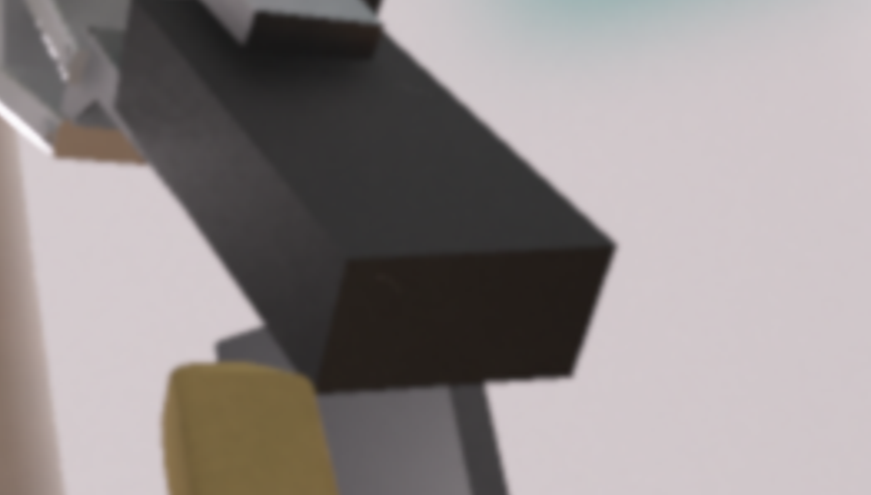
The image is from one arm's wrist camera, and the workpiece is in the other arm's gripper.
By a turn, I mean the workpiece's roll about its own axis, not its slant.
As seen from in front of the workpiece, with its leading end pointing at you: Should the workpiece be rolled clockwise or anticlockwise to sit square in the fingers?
clockwise
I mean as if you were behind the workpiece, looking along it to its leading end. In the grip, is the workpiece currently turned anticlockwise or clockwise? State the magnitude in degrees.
clockwise, 7°
